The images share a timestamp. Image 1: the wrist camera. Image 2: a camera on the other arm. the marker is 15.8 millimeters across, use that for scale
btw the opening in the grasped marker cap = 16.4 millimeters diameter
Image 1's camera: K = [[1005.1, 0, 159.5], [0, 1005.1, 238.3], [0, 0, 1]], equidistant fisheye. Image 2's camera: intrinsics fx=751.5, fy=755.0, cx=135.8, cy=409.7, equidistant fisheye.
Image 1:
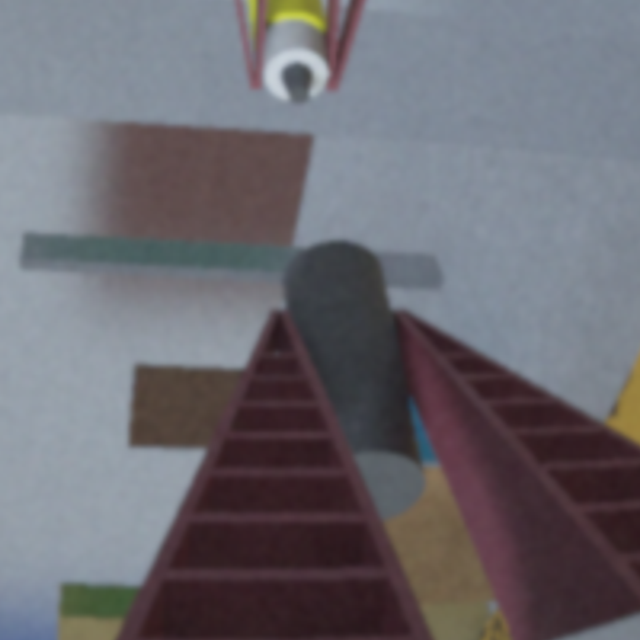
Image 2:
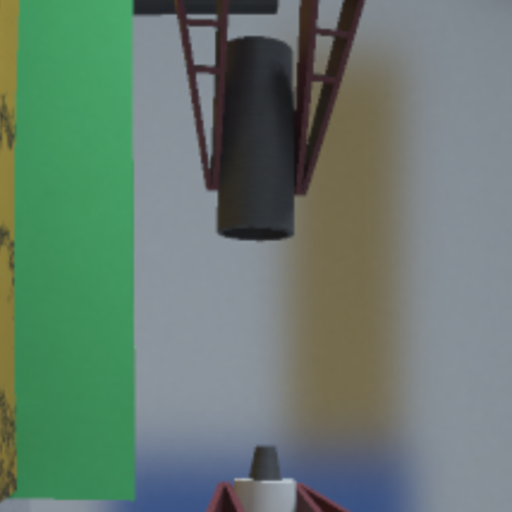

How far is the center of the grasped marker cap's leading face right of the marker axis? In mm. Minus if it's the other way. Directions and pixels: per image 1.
1.6
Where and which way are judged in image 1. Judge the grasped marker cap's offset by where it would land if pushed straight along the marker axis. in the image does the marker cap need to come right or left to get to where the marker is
left
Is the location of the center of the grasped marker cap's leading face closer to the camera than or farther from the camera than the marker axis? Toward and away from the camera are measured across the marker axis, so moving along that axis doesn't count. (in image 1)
Farther
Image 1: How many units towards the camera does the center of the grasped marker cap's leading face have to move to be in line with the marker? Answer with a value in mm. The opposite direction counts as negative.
4.3
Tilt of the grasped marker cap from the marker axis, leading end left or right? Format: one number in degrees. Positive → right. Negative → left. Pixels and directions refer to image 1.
-1
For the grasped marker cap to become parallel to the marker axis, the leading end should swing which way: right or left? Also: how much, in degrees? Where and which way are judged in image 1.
1° right
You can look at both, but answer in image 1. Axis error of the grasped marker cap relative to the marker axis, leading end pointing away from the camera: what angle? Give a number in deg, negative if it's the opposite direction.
5
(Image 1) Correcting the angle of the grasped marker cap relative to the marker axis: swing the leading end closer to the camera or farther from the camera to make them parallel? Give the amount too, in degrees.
5° closer
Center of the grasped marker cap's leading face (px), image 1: (332, 278)
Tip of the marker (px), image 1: (299, 96)
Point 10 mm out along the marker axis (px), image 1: (303, 124)
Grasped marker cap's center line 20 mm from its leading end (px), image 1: (344, 355)
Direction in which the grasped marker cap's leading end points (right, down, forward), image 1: [0.02, -0.64, 0.77]
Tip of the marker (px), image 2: (265, 445)
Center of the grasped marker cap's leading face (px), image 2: (255, 234)
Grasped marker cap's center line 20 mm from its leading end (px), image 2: (256, 155)
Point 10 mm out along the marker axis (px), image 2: (266, 402)
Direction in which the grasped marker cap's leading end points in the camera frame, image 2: [-0.03, 1.00, 0.05]
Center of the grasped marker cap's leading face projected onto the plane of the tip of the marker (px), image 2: (252, 445)
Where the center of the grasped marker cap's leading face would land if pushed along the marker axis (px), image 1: (308, 110)
